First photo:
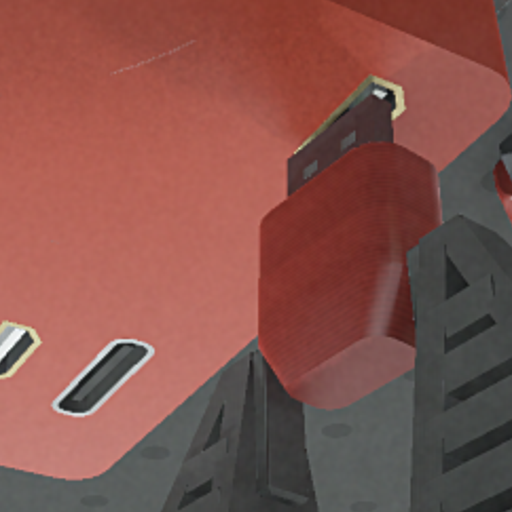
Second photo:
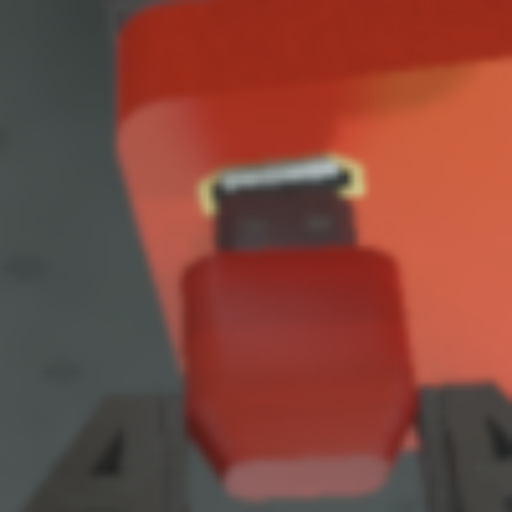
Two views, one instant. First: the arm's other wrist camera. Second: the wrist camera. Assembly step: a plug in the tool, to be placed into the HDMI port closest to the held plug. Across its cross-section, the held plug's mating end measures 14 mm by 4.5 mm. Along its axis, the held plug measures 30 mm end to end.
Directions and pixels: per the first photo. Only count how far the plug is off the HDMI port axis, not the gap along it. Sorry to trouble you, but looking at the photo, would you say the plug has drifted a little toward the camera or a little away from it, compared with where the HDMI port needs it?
toward
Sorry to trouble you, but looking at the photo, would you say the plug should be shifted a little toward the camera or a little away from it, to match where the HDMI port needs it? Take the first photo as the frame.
away
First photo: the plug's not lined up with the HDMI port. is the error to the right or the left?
to the left
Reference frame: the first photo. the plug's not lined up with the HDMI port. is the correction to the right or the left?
to the right
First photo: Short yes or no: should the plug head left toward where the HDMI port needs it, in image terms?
No
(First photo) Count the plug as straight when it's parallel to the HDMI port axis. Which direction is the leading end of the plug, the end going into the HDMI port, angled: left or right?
right
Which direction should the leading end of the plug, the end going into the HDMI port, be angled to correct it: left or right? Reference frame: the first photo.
left
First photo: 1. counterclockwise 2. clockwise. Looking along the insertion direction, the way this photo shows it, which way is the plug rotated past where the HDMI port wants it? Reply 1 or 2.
2
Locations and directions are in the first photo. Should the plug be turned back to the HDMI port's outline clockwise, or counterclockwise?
counterclockwise
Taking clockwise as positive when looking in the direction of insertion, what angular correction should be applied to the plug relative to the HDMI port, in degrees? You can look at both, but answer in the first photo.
-7.6°
